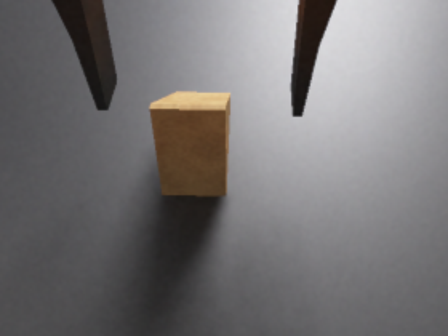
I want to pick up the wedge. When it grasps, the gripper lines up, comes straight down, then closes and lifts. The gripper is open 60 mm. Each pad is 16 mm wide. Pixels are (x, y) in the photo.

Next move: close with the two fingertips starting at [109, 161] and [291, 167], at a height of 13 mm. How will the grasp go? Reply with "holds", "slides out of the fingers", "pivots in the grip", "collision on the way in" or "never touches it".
holds
